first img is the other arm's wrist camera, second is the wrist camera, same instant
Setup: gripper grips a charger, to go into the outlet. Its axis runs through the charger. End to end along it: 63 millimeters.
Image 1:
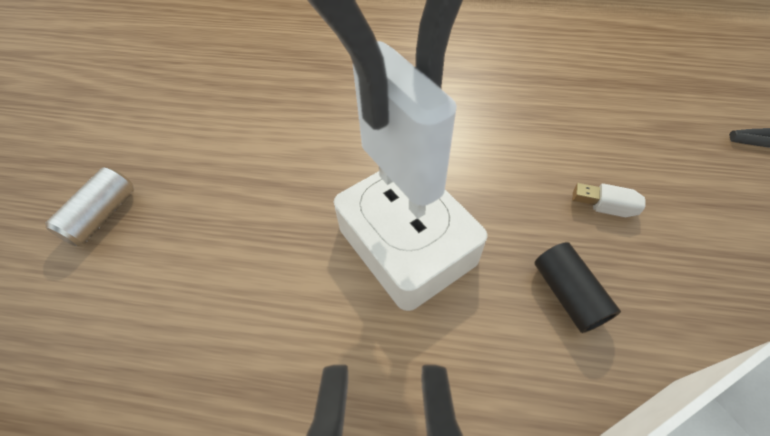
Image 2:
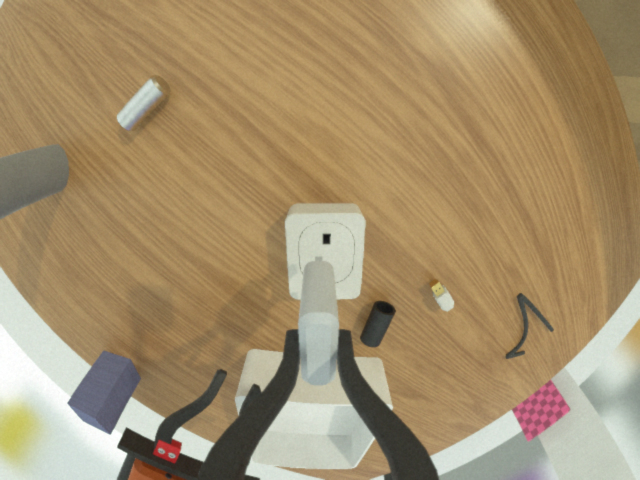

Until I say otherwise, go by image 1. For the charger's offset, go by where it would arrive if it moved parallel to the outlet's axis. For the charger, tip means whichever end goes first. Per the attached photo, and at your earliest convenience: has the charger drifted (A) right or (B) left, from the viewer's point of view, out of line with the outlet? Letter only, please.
B
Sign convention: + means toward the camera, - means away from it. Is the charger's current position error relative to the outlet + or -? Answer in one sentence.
The error is +.
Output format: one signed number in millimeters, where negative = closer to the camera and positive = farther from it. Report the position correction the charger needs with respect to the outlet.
6.8
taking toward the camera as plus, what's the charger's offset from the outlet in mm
+6.8 mm
